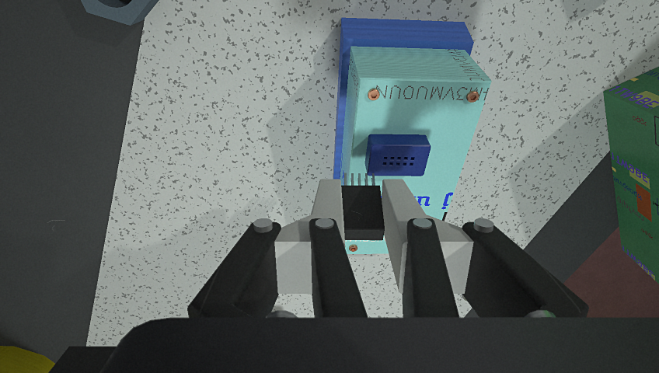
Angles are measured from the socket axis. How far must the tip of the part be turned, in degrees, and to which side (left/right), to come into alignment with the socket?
5 degrees, left
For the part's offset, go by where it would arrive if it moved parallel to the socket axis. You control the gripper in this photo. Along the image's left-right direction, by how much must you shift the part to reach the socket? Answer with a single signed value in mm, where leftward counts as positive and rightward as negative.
-15.3 mm
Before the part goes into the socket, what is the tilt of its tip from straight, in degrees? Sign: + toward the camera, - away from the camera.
+5°
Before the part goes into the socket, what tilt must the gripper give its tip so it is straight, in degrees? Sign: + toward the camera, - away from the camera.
-5°
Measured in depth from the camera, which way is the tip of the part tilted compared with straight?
Toward the camera
